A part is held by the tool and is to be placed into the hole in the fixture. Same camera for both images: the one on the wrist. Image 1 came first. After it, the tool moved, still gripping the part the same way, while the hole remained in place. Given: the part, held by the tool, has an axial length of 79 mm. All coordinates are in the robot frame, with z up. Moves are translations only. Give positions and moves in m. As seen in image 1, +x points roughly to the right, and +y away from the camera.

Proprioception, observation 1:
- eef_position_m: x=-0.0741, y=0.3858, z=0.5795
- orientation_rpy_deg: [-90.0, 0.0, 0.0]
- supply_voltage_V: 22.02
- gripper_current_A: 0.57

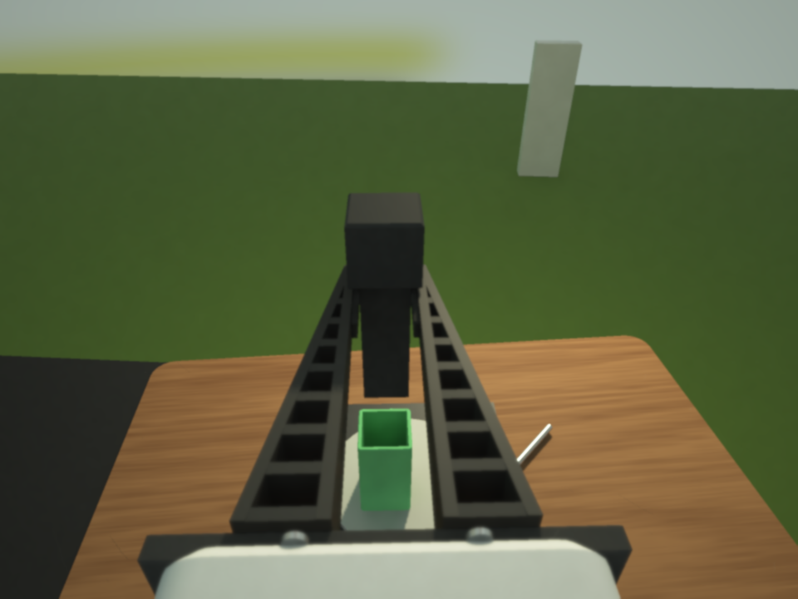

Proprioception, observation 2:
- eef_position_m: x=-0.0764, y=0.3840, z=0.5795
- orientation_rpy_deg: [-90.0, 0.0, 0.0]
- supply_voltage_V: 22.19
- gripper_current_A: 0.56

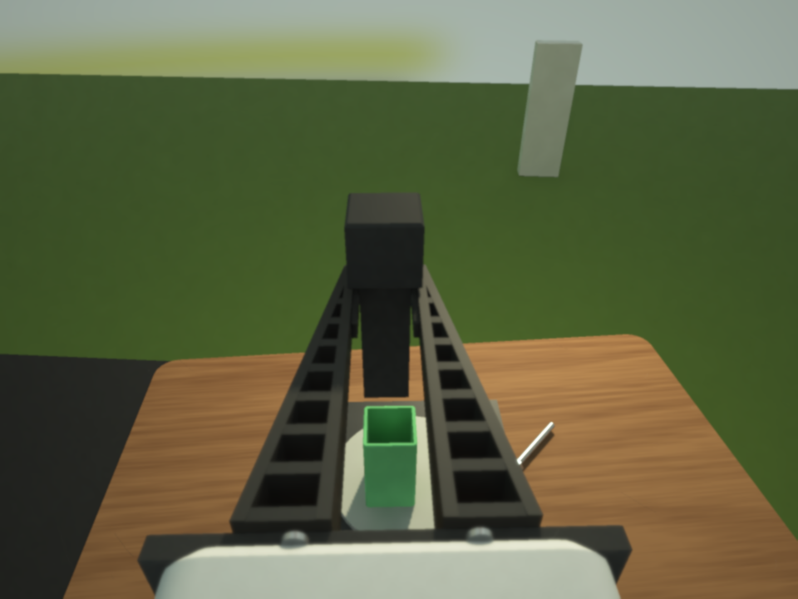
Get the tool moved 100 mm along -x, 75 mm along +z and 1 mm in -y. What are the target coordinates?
x=-0.1764, y=0.3830, z=0.6545

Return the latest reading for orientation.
[-90.0, 0.0, 0.0]
